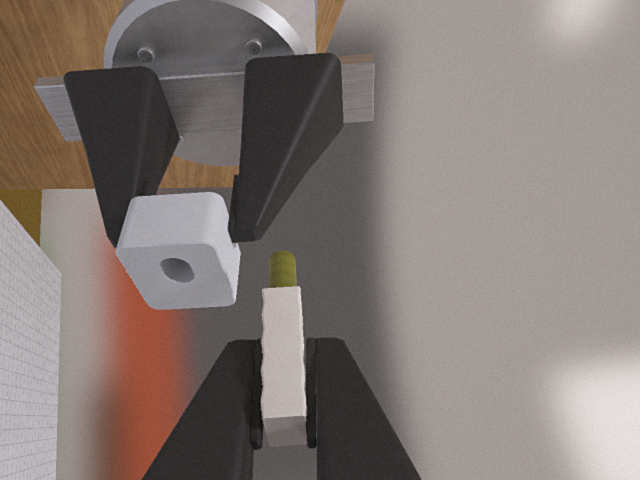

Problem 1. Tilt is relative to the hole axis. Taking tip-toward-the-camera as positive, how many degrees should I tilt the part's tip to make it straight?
2 degrees

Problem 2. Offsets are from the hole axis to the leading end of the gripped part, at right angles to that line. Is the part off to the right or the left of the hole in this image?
The right

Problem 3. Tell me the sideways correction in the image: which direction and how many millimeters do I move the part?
Left, 24.5 mm

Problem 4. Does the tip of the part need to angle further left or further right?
Further right

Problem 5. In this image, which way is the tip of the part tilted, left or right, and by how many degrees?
Left, 2 degrees

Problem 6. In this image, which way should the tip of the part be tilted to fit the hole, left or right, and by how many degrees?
Right, 2 degrees

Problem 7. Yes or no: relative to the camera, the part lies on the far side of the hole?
No

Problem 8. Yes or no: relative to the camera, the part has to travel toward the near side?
No

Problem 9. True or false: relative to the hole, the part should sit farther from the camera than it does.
True
